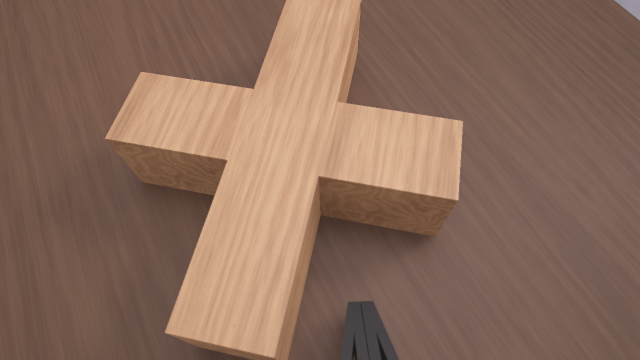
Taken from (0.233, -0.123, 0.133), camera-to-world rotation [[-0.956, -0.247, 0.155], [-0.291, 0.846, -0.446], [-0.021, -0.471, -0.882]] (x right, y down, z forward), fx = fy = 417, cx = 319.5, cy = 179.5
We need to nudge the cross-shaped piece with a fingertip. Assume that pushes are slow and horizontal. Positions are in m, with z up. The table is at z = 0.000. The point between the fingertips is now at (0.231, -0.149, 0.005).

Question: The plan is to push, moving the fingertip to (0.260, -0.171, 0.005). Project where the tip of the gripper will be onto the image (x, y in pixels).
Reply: (291, 217)

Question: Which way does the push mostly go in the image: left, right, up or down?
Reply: up

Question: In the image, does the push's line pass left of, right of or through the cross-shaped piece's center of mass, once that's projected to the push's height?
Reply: Left of it

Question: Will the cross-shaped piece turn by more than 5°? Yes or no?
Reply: Yes
